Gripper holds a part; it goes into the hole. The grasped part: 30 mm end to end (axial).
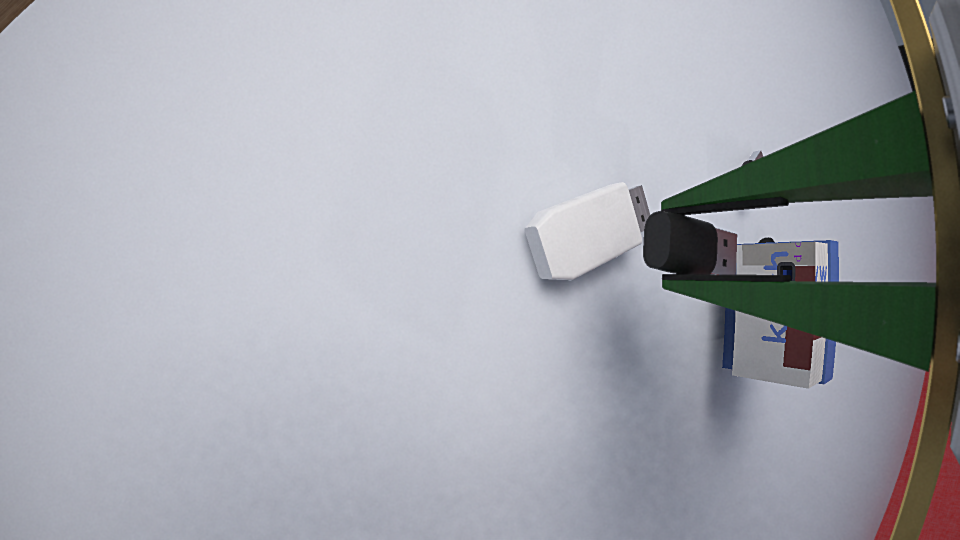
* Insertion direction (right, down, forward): [0.89, 0.00, 0.45]
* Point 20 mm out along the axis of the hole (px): x=762, y=284

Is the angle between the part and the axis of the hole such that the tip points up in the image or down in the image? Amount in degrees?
6° down

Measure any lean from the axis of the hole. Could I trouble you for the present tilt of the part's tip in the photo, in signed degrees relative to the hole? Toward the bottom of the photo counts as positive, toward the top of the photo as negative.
+6°

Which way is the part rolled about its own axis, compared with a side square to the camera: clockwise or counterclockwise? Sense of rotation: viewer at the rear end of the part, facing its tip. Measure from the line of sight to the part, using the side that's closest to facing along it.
Counterclockwise
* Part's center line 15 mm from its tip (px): x=697, y=248

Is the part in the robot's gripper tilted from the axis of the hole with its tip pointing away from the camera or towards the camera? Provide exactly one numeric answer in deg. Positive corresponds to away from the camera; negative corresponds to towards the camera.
-5

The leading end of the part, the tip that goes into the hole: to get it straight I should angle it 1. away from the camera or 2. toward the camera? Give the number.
1
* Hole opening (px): x=786, y=283

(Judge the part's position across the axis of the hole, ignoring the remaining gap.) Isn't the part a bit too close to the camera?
Yes

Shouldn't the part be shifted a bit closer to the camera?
No
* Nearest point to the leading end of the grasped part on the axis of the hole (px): x=724, y=287
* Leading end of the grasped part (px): x=730, y=255
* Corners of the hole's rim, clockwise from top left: x=780, y=265, x=792, y=265, x=791, y=301, x=779, y=301

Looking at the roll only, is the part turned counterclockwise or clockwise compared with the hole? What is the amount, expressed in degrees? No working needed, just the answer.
0°
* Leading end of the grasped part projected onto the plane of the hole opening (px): x=791, y=258

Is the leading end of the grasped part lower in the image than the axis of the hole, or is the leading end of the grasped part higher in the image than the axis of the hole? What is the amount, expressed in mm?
8.6 mm higher

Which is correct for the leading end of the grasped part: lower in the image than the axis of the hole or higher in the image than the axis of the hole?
Higher
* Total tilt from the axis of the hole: 8°
